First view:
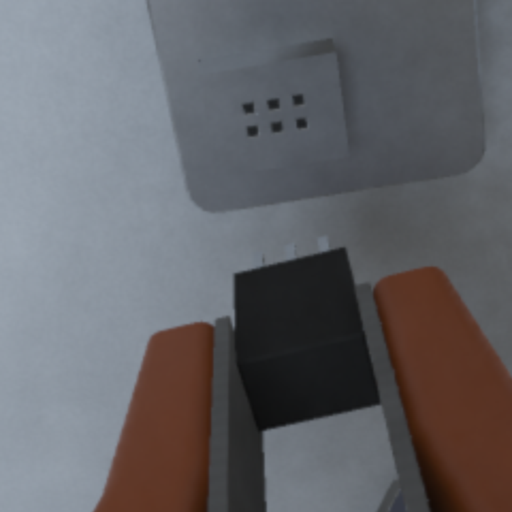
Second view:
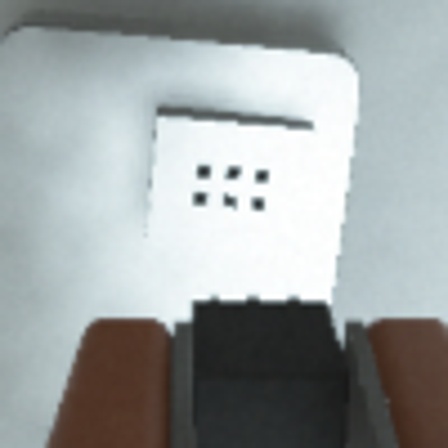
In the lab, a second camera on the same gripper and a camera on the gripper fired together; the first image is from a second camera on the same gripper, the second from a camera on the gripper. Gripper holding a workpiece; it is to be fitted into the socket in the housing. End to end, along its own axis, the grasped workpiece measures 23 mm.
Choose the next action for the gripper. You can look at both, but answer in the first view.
Twist the workpiece 6° clockwise, as seen from its tail end. Then push it straight in.
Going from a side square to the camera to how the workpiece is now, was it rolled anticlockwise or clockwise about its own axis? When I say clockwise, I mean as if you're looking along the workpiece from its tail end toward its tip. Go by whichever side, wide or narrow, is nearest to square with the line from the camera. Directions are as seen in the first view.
anticlockwise
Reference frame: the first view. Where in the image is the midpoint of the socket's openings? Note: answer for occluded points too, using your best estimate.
(275, 116)
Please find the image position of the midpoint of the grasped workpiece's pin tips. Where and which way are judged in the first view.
(294, 262)
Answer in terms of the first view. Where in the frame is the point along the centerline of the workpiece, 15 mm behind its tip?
(304, 339)
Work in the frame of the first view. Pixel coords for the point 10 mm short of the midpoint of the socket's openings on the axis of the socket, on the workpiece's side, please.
(278, 143)
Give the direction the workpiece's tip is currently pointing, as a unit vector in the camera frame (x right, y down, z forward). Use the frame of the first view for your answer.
[-0.01, -0.47, 0.88]
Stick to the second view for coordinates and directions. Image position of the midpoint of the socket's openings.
(231, 187)
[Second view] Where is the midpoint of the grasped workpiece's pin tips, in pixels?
(252, 316)
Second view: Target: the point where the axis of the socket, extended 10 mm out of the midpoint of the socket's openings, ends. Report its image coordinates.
(235, 211)
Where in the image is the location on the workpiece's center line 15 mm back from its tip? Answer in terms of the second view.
(263, 384)
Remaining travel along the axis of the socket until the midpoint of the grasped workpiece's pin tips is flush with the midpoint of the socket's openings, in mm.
43.0 mm
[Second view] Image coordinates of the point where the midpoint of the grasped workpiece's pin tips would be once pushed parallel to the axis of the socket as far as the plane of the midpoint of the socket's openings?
(230, 188)
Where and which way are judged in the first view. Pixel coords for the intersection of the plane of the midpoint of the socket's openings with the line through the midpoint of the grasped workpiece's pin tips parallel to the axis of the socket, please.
(275, 115)
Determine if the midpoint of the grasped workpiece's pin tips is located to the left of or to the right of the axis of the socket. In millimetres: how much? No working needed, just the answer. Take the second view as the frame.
0.1 mm left
